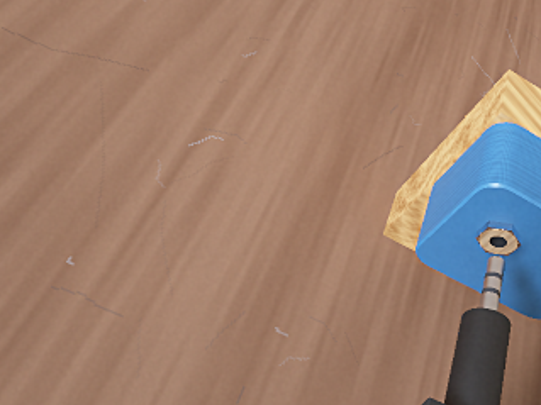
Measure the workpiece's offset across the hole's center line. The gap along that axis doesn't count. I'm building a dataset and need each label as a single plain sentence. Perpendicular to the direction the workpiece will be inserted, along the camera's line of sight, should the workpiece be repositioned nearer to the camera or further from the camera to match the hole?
It should be repositioned further from the camera.

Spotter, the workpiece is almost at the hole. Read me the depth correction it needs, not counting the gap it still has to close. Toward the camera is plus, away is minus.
-3.8 mm
